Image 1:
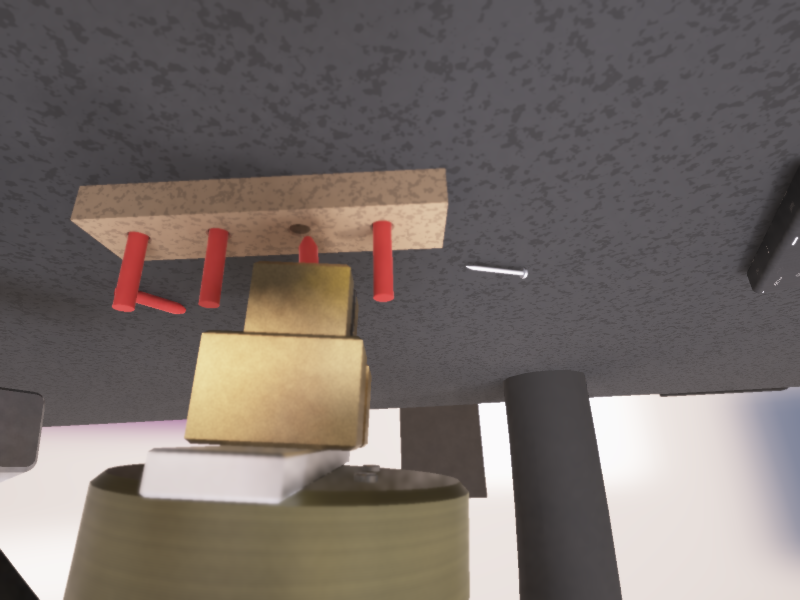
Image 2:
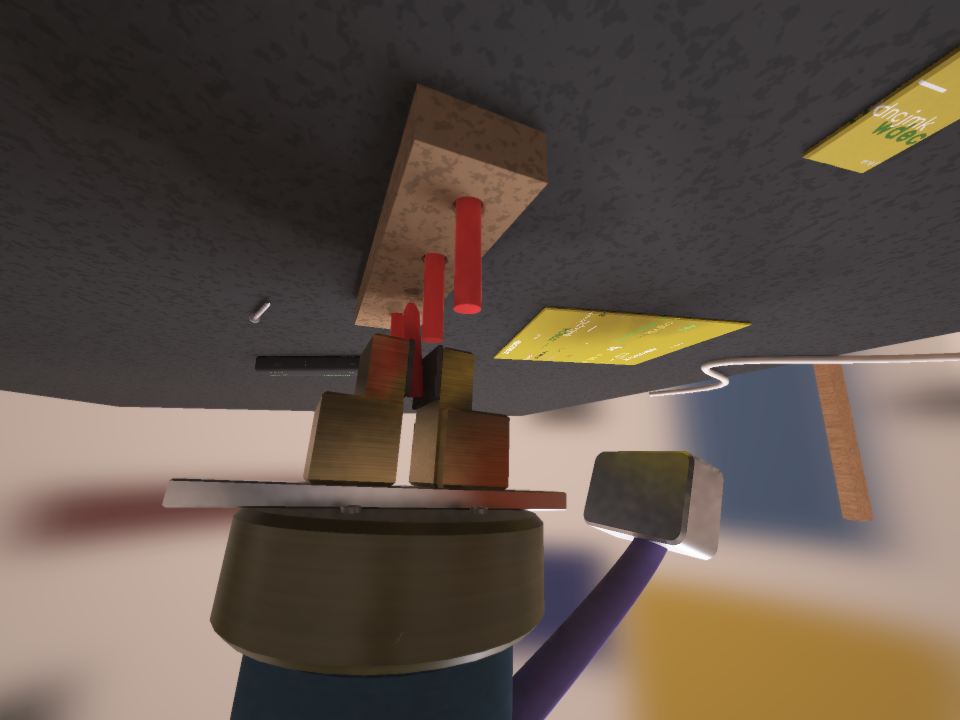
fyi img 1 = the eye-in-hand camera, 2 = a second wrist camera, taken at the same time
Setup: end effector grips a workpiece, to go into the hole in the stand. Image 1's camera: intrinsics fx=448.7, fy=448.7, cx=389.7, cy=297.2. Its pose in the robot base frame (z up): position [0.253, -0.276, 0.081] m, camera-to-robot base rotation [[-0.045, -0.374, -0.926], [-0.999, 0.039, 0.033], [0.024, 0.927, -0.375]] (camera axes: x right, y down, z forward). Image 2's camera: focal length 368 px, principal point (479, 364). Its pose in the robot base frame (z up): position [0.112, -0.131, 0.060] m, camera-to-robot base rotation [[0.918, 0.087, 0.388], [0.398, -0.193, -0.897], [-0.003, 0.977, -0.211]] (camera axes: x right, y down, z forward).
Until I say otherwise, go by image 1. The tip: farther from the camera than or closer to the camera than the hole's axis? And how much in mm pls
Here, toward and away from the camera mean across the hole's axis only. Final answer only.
Closer, 0.5 mm

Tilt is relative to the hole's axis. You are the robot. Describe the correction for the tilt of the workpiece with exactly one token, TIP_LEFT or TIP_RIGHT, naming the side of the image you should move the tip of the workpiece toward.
TIP_RIGHT

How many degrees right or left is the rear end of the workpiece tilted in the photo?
4.4° right.

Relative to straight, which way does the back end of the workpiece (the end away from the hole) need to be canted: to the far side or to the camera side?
Far side

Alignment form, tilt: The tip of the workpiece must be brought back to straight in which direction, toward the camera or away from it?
The tip must be brought back 7.8° toward the camera.

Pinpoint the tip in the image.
(307, 238)

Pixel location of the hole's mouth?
(299, 230)

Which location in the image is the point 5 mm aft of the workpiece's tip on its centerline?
(308, 252)

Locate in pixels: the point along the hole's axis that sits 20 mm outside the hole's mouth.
(296, 292)

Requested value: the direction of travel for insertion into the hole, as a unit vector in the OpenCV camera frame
[-0.02, -0.93, 0.38]

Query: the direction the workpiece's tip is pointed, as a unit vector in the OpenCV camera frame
[-0.13, -0.87, 0.48]

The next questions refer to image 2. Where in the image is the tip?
(411, 303)

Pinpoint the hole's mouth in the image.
(413, 292)

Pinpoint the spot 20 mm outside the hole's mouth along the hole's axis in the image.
(410, 351)

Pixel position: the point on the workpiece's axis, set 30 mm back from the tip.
(415, 392)

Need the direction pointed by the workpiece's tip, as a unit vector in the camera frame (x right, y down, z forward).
[-0.06, -1.00, 0.07]

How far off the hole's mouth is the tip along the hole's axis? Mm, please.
2.9 mm

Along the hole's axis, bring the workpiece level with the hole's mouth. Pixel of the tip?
(411, 295)

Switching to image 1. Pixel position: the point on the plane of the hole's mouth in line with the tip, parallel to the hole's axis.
(308, 230)
